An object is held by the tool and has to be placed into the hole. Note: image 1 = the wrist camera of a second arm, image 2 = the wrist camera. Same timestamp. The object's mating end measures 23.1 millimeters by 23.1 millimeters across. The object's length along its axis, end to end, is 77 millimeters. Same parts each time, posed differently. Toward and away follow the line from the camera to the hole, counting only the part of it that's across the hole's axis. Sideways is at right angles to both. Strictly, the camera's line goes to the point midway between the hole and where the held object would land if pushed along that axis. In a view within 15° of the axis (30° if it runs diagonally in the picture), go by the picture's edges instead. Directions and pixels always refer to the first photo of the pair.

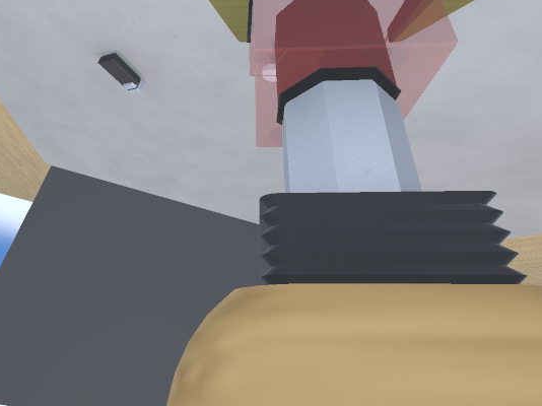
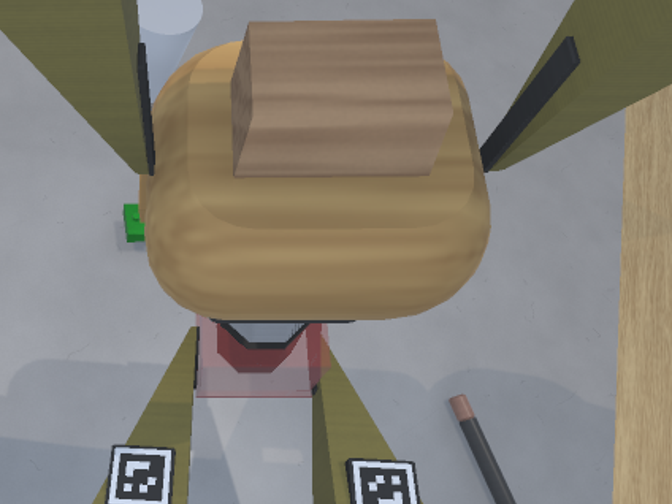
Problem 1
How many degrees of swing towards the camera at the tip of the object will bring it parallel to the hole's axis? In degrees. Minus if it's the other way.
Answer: 0
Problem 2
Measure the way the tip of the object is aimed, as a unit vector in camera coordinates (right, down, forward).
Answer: [0.01, -0.89, 0.45]

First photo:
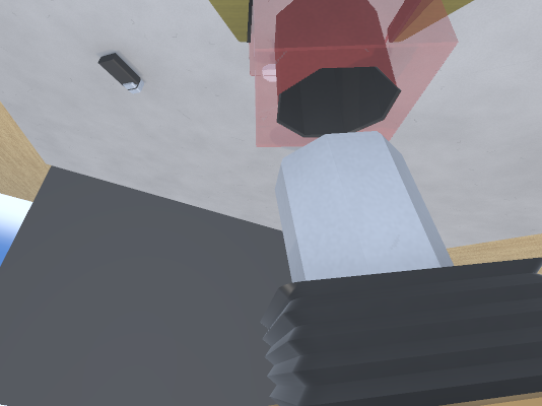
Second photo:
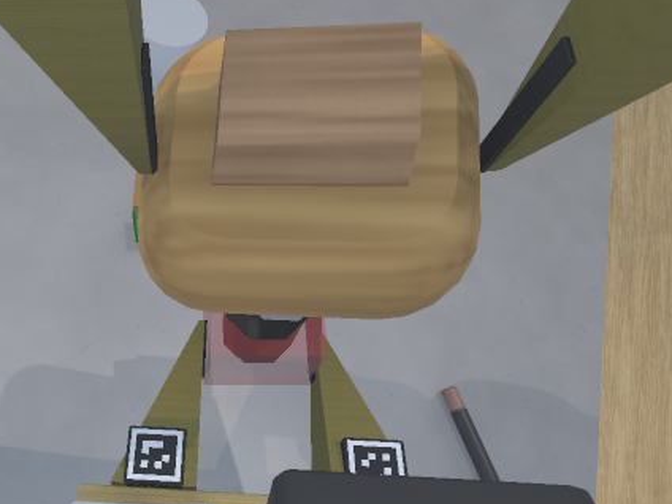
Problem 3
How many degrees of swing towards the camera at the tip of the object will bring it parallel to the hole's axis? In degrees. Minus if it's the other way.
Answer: 5
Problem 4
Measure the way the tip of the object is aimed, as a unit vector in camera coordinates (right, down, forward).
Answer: [-0.10, -0.83, 0.56]

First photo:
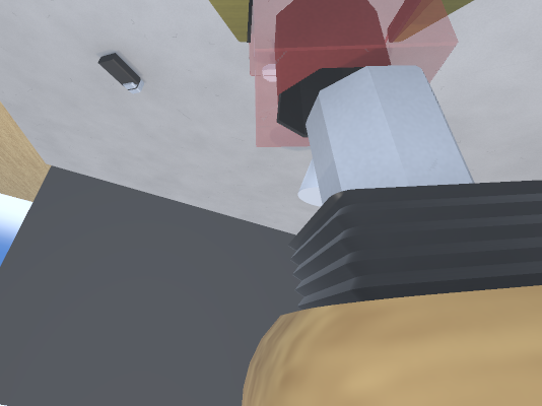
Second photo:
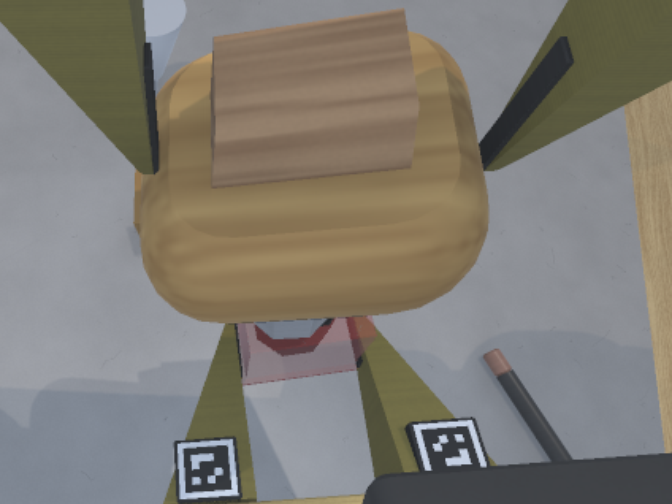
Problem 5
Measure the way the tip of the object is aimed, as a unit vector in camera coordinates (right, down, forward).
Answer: [-0.08, -0.89, 0.46]

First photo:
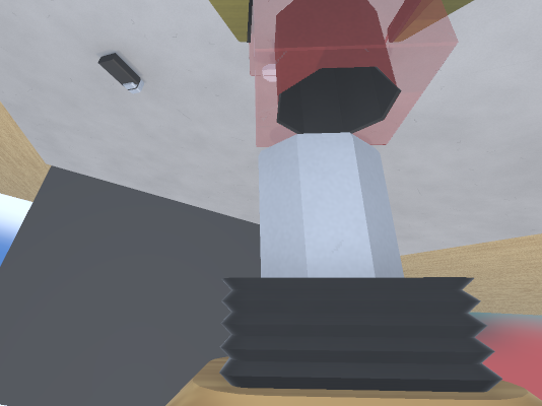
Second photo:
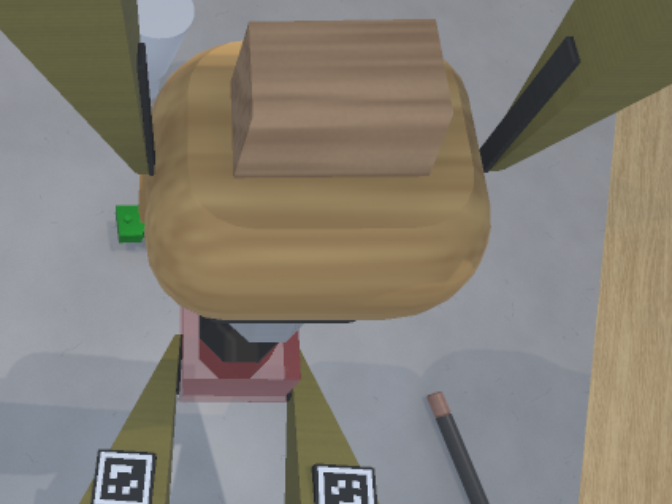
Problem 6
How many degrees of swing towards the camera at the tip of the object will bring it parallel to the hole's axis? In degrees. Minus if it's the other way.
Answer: -3
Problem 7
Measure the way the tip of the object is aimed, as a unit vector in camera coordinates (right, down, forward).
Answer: [0.00, -0.91, 0.41]
